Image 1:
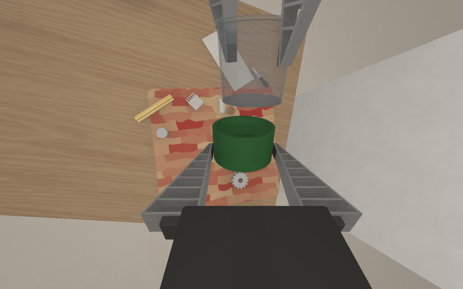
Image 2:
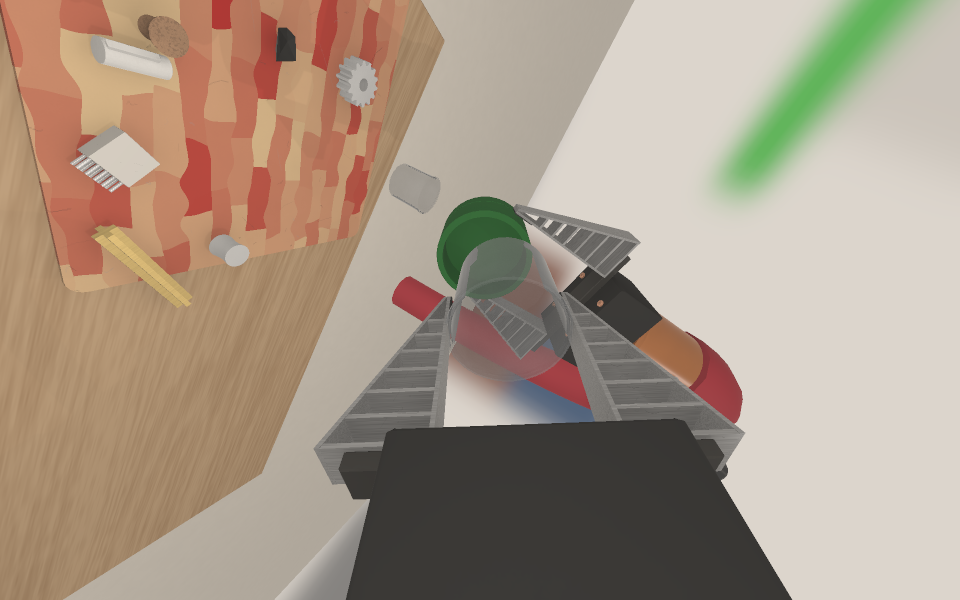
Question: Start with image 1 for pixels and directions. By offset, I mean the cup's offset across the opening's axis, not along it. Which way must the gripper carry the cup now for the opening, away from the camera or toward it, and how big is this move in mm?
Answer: Away from the camera, 10 mm.
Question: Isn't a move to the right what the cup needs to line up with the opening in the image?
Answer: No
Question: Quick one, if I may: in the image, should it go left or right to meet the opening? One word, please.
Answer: left
